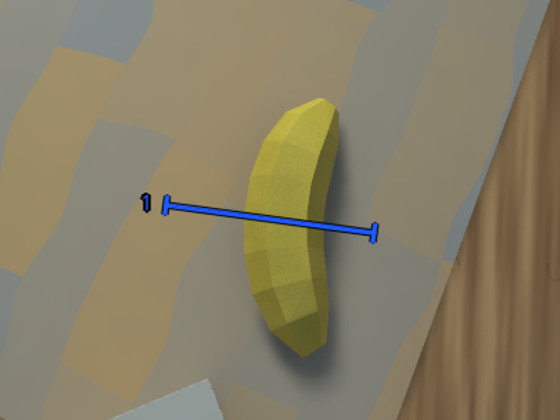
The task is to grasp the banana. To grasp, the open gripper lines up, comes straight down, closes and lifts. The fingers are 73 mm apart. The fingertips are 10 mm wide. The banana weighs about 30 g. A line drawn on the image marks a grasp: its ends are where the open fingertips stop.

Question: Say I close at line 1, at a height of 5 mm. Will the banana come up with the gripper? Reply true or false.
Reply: true
